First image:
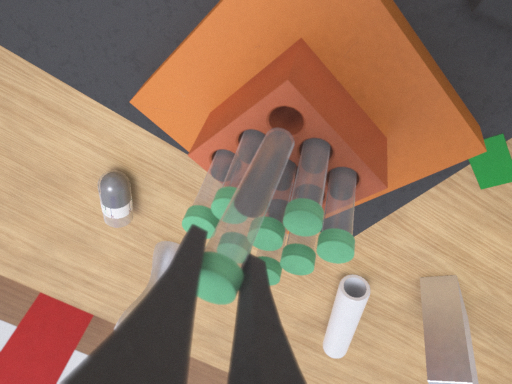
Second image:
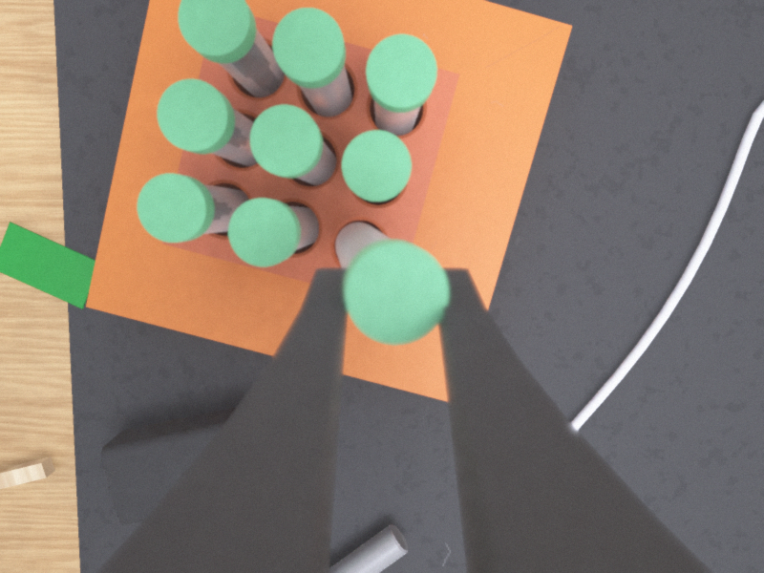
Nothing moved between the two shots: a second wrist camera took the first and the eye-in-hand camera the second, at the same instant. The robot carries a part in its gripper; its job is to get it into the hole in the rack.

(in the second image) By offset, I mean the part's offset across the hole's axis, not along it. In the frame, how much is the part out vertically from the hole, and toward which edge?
1.0 mm, toward the top edge
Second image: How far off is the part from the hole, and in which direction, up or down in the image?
1.0 mm up
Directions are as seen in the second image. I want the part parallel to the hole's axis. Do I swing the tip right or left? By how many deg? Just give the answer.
6.6° right
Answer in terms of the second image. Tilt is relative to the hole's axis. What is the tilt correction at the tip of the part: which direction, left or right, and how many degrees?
Right, 6.6°
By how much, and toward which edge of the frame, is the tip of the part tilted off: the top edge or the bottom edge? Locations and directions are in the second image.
2.3° toward the top edge
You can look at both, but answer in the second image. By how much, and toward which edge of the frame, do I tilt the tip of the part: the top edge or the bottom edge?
2.3° toward the bottom edge
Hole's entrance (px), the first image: [285, 122]
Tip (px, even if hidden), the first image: [280, 139]
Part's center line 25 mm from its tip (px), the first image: [264, 172]
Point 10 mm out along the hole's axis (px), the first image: [282, 135]
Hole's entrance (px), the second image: [359, 246]
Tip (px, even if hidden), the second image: [358, 245]
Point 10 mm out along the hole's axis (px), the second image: [358, 248]
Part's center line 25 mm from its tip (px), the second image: [365, 254]
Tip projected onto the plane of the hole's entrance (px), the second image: [359, 243]
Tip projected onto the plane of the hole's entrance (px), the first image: [284, 124]
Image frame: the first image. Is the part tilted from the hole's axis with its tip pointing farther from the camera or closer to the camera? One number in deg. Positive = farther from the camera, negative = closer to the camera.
4.4
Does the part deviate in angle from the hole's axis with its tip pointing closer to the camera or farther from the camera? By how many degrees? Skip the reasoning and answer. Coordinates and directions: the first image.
4.4° farther
